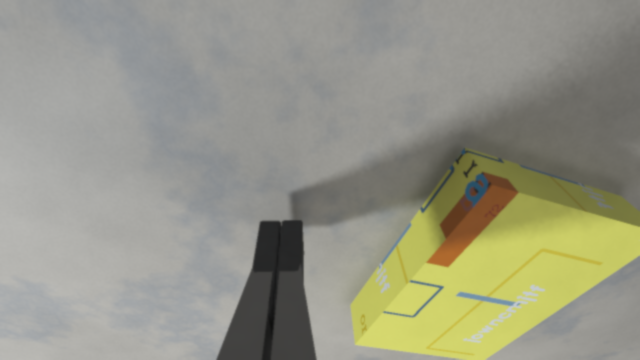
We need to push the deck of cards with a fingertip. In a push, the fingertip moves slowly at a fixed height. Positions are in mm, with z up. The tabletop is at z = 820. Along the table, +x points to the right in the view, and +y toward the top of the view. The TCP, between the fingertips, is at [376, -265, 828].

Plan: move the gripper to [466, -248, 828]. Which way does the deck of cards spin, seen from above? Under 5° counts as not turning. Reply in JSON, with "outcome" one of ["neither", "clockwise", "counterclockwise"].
{"outcome": "clockwise"}

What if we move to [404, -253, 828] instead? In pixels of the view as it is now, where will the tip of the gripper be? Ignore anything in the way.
[375, 207]

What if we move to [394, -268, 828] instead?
[339, 241]

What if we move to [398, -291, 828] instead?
[348, 283]
